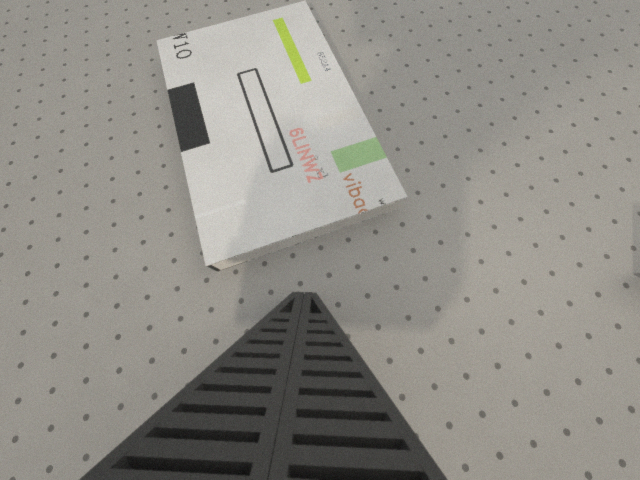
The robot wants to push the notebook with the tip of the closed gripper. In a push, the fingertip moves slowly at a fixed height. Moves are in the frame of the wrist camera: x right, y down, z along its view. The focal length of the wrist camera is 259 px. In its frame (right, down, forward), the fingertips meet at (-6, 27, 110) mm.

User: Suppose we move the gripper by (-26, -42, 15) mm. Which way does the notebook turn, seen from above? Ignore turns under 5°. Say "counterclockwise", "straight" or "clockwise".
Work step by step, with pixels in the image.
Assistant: The push goes from (304, 303) to (252, 209).
In the image, it goes mostly up.
The center of mass is at (267, 117).
The push's line passes left of the center of mass.
Pushing up, left of the center of mass, turns it clockwise.
Answer: clockwise

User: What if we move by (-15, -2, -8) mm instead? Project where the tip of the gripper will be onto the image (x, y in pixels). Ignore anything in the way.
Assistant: (266, 304)

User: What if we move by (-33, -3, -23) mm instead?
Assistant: (201, 311)

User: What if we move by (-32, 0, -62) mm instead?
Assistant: (112, 385)
